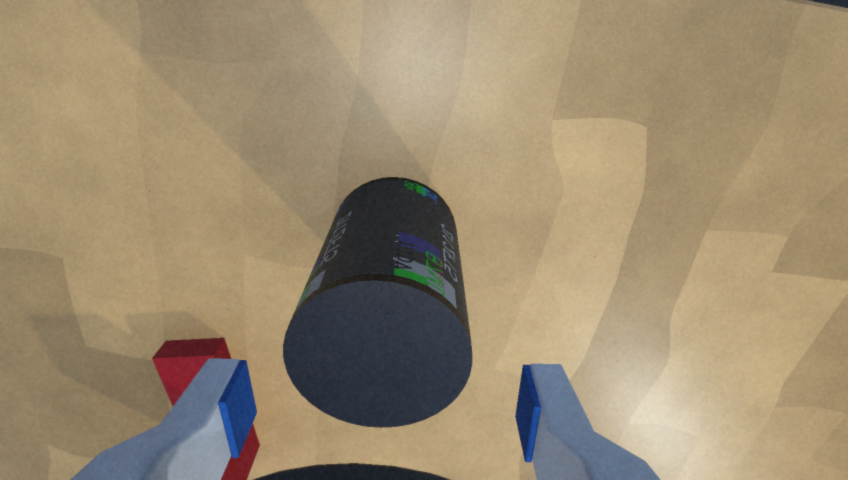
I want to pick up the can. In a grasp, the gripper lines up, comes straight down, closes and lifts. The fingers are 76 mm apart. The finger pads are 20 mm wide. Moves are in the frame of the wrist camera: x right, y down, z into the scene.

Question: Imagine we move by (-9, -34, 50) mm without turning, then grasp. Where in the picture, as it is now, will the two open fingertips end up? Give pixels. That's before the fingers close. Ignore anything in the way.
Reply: (276, 258) and (468, 261)

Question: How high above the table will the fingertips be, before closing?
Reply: 91 mm

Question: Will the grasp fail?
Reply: Yes.

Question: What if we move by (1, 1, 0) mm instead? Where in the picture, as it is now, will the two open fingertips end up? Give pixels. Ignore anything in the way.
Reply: (256, 388) and (522, 392)

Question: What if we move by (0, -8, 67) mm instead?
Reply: (309, 319) and (486, 322)

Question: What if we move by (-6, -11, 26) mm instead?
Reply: (262, 329) and (485, 333)

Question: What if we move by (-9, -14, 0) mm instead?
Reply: (222, 338) and (488, 342)

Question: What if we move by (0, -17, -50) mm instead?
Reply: (147, 380) and (576, 387)

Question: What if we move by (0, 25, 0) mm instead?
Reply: (252, 473) and (518, 477)

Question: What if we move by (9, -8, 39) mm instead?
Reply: (315, 332) and (521, 335)

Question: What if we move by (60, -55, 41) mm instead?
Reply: (452, 204) and (655, 207)
